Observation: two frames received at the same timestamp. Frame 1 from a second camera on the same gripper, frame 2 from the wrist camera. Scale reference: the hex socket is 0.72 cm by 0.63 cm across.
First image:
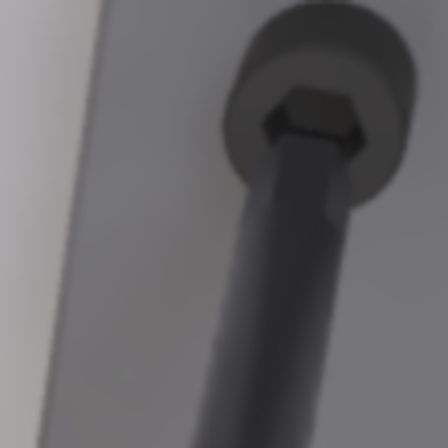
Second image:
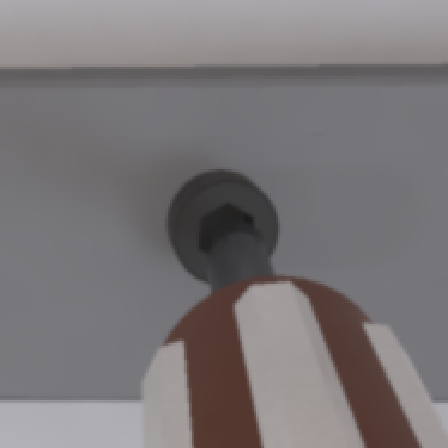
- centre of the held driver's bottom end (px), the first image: (304, 174)
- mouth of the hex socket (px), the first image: (314, 133)
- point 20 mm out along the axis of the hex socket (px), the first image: (278, 258)
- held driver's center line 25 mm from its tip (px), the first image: (263, 376)
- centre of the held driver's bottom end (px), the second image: (233, 244)
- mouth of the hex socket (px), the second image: (226, 233)
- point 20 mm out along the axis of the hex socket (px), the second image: (249, 265)
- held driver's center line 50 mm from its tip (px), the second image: (261, 361)
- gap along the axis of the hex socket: 7 mm
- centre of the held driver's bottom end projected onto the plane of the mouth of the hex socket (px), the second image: (226, 234)
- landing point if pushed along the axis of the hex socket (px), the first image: (315, 133)

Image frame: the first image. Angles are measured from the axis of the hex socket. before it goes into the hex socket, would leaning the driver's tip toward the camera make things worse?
yes

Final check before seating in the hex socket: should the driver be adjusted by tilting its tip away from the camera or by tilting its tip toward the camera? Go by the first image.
It should be adjusted by tilting its tip 4° away from the camera.

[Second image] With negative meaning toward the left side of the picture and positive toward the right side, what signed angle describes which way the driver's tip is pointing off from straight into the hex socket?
+4°

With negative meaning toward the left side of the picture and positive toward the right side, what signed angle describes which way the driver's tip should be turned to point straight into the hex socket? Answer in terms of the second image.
-4°
